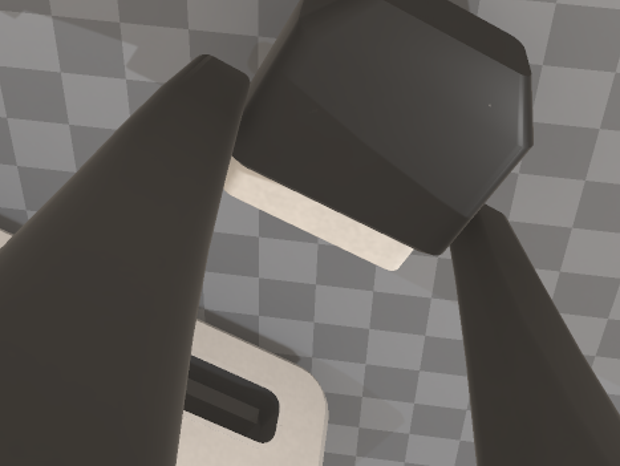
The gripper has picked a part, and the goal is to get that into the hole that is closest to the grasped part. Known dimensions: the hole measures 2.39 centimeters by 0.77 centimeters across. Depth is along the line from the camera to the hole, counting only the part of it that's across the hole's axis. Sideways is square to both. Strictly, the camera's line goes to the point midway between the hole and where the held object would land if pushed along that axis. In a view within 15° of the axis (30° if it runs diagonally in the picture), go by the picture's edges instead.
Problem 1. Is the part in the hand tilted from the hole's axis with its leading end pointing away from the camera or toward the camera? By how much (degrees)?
toward, 3°
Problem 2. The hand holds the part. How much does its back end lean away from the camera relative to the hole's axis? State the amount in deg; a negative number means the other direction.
+3
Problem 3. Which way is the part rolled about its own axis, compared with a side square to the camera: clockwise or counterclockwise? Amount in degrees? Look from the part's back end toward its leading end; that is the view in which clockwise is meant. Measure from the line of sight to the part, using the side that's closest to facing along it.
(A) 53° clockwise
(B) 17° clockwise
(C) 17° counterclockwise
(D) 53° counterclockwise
C
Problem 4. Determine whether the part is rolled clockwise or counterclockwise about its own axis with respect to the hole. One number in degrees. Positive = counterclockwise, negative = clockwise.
-1
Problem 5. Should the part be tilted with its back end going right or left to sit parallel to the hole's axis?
right
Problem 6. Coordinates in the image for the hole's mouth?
(201, 387)
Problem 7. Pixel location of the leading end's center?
(312, 213)
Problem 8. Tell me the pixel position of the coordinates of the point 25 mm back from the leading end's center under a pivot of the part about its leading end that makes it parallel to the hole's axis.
(434, 65)
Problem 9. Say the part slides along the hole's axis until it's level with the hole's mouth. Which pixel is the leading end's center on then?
(181, 372)
